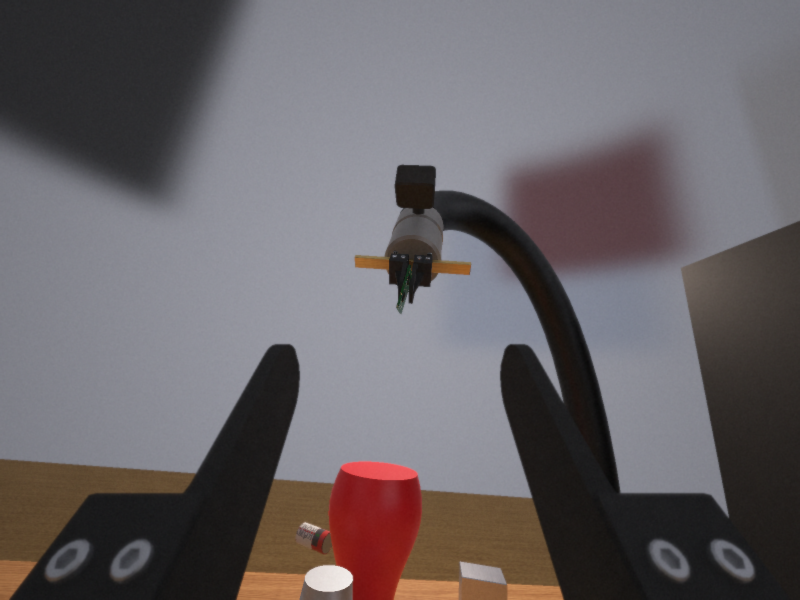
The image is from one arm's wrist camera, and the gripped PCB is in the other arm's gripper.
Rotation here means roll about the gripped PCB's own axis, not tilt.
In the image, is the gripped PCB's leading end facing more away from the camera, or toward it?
Toward
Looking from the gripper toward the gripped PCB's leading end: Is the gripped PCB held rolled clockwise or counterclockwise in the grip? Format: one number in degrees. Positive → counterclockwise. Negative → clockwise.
+12
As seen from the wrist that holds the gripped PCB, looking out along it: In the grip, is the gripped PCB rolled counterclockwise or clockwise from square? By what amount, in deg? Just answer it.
Counterclockwise, 12°
